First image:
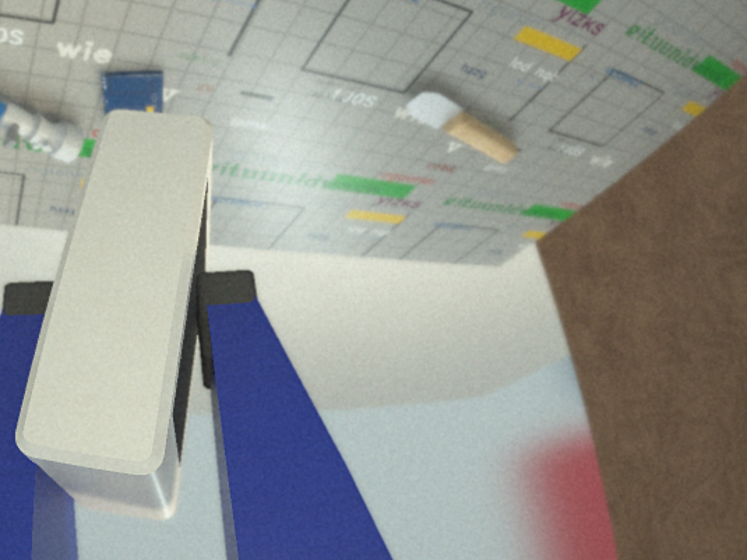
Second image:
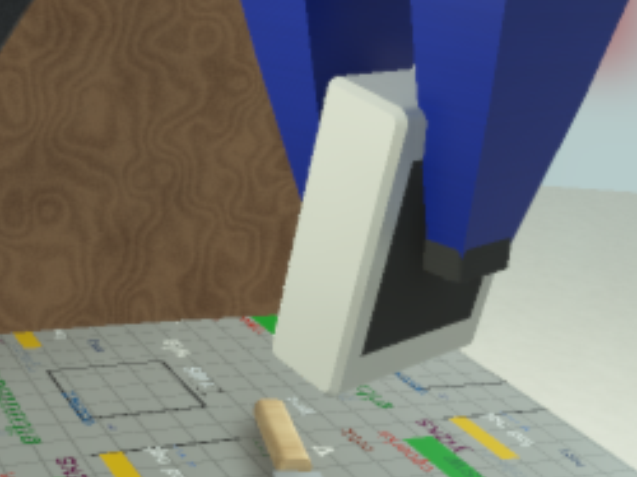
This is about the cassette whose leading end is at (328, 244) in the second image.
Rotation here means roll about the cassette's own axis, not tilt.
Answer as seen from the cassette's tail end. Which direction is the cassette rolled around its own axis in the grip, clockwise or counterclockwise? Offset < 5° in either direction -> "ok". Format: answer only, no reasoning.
Counterclockwise
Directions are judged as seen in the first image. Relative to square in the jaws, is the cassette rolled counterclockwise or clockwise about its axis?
Clockwise
